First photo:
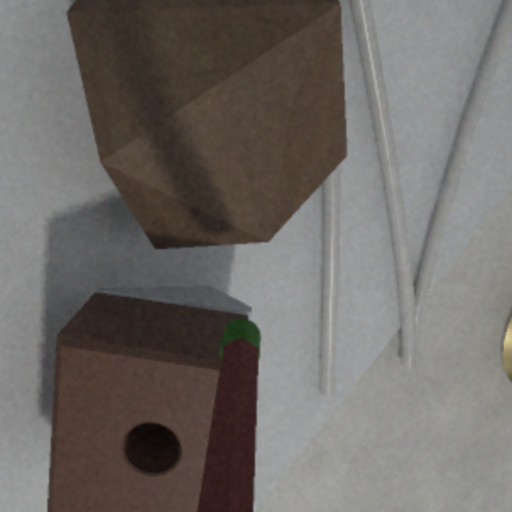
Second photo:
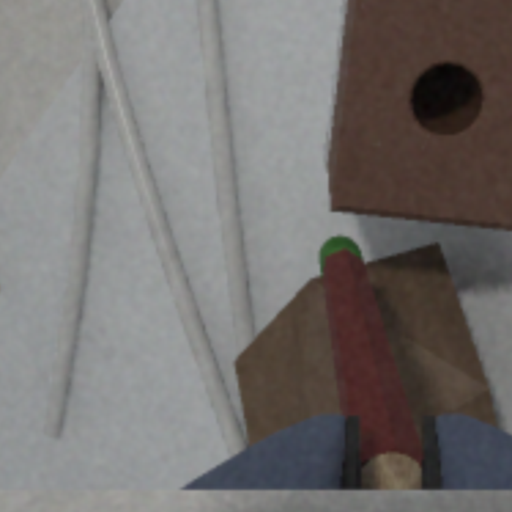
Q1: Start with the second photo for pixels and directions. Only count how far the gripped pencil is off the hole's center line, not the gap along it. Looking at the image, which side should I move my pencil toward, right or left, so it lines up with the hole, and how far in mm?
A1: Right, 22.9 mm
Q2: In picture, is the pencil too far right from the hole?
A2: No
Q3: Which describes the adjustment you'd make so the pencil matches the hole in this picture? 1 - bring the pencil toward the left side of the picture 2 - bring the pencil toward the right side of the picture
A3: 2
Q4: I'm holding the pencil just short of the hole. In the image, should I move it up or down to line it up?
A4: up
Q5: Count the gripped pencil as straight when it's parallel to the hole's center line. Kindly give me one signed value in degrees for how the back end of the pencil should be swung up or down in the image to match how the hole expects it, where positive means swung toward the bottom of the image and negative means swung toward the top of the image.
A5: +4°
